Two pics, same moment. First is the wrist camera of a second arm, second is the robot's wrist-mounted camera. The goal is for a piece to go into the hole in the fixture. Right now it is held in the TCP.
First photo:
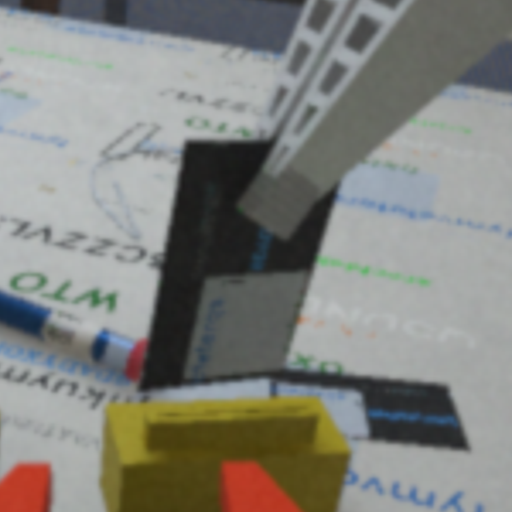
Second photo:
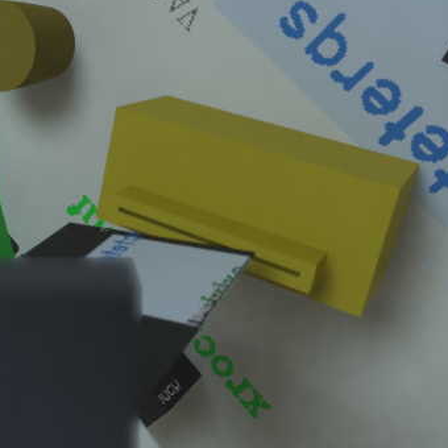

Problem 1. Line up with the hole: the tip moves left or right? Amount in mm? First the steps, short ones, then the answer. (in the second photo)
Tip at [156, 237], hole at [203, 239]
Gap along the axis ≈ 11.3 mm
Pushed straight in, it lands at [173, 227]
Its miss has a component of 30.7 px left
Scale that way ≈ 3.37 px/mm
Offset = 30.7 / 3.37 = 9.1 mm
Answer: right, 9.1 mm
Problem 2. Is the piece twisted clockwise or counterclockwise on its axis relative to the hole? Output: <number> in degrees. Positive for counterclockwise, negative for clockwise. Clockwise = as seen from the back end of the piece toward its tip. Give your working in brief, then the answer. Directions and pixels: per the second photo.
Across its tip, its midline runs from [74, 224] to [250, 252]
Matched to the hole, that would run from [74, 209] to [247, 268]
So it's rolled about 11° counterclockwise
Answer: +11
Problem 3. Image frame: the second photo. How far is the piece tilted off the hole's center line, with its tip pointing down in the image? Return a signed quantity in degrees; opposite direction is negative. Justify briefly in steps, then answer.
Tip at [156, 237]
10 mm back along its center line: [141, 250]
If it were straight, that would be at [140, 247]
The difference has a component of 3.6 px down in the image
At about 3.65 px/mm, that's 3.6 / 3.65 = 1.0 mm
Its back end leans asin(1.0 / 10) = 6° that way, so its tip points up in the image
Answer: -6
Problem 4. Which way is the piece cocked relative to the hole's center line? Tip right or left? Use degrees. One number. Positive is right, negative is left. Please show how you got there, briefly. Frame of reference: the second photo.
Tip at [156, 237]
10 mm back along its center line: [141, 250]
If it were straight, that would be at [140, 247]
The difference has a component of 1.4 px right
At about 3.52 px/mm, that's 1.4 / 3.52 = 0.4 mm
Its back end leans asin(0.4 / 10) = 2° that way, so its tip points left
Answer: -2
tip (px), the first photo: [210, 384]
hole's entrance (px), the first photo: [233, 412]
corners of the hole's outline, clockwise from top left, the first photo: [158, 414], [304, 407], [305, 410], [159, 416]
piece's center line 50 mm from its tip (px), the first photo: [244, 252]
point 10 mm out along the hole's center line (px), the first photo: [237, 387]
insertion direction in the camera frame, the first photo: [-0.08, 0.79, 0.61]
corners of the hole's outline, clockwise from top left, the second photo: [121, 207], [296, 271], [295, 276], [121, 212]
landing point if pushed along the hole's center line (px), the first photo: [206, 412]
